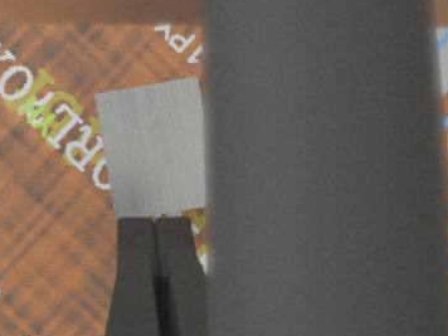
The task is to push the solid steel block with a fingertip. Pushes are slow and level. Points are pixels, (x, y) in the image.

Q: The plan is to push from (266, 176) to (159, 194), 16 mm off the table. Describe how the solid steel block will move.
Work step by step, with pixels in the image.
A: In the image, it goes mostly left.
The center of mass is at (154, 148).
The push's line passes below the center of mass.
Pushing left, below the center of mass, turns it clockwise.
Answer: It slides, and turns clockwise by about 40° (seen from above).
